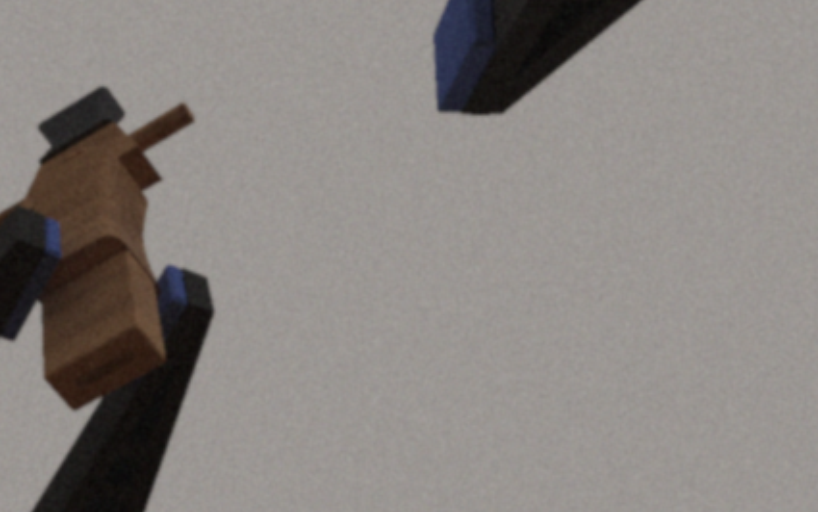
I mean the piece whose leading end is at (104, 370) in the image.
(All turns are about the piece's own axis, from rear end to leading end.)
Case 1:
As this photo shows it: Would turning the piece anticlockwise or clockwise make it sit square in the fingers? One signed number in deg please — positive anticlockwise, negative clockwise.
31
